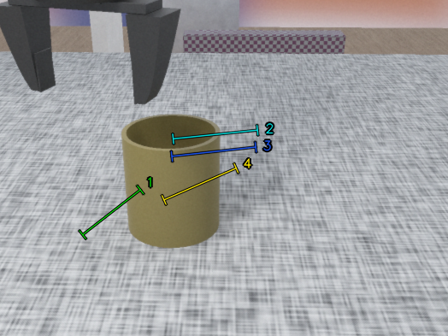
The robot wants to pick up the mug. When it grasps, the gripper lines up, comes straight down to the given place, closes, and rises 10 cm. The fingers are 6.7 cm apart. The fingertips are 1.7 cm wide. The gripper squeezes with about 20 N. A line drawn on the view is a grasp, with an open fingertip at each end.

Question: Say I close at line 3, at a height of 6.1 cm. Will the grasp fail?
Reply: No.
